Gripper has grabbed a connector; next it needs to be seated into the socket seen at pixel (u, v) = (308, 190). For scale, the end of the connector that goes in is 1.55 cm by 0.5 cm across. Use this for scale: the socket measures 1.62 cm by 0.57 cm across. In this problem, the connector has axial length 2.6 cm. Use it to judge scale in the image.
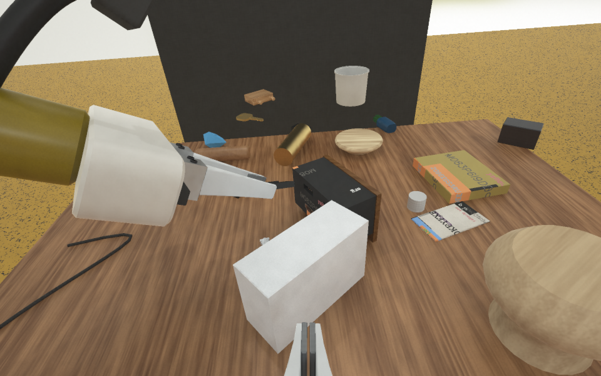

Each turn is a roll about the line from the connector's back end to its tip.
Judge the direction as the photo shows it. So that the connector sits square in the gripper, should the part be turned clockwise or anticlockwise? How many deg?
20° clockwise
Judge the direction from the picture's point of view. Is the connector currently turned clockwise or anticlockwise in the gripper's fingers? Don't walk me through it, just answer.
anticlockwise
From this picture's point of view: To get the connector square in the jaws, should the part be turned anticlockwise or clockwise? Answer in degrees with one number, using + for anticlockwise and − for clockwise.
-20
